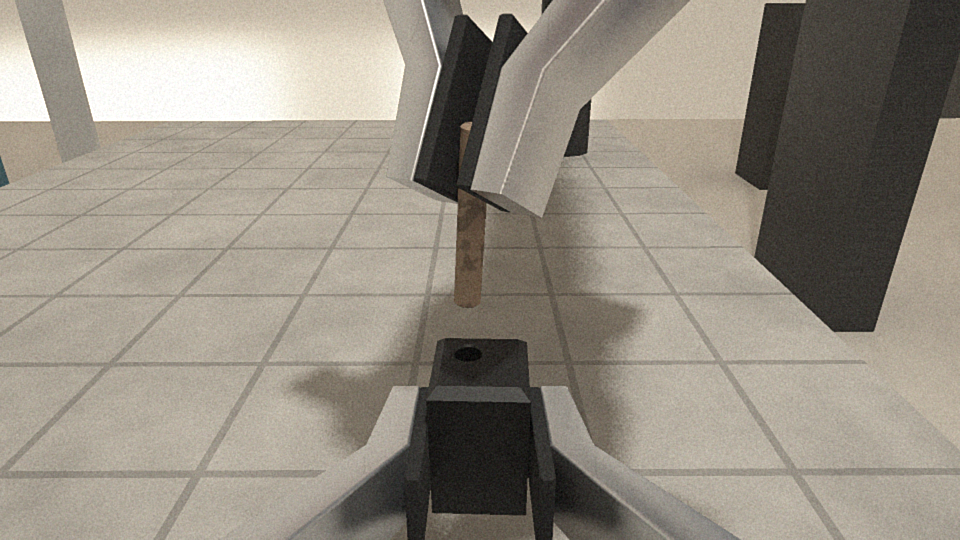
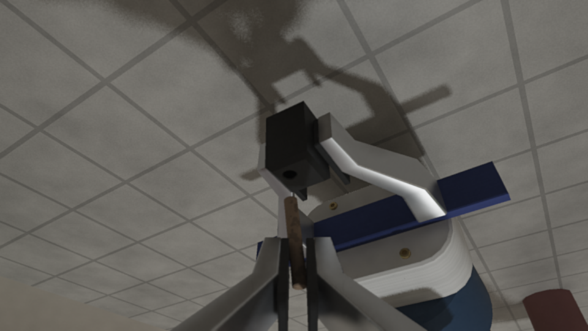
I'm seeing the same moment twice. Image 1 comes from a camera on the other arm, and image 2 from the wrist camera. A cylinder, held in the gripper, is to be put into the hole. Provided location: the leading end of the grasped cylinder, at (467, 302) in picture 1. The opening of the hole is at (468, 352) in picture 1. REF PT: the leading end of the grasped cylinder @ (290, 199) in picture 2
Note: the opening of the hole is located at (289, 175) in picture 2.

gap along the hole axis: 11 mm
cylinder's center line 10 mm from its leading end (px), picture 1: (469, 252)
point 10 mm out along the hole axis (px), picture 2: (290, 197)
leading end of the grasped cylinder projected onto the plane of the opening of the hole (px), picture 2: (289, 175)

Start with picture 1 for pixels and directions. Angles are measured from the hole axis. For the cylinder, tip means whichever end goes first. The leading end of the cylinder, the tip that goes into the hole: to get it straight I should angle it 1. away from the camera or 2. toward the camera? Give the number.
2
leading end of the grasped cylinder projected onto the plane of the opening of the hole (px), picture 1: (467, 352)
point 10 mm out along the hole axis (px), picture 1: (467, 306)
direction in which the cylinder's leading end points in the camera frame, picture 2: [-0.10, -0.77, 0.63]

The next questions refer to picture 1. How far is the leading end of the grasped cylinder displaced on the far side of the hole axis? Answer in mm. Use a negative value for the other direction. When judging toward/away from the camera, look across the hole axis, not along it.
0
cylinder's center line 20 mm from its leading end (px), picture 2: (296, 251)

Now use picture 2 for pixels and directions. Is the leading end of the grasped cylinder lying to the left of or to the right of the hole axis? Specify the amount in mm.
0 mm

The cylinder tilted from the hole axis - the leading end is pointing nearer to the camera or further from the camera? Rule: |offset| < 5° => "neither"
neither
